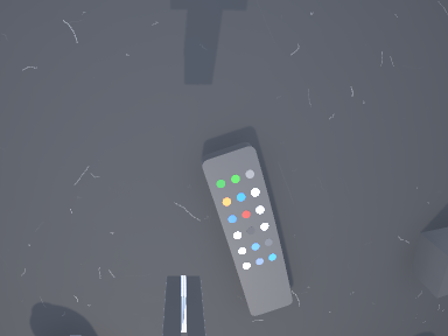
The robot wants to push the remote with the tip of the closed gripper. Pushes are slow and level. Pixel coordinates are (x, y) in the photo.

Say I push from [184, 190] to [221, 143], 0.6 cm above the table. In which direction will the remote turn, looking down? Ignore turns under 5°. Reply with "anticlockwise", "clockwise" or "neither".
clockwise
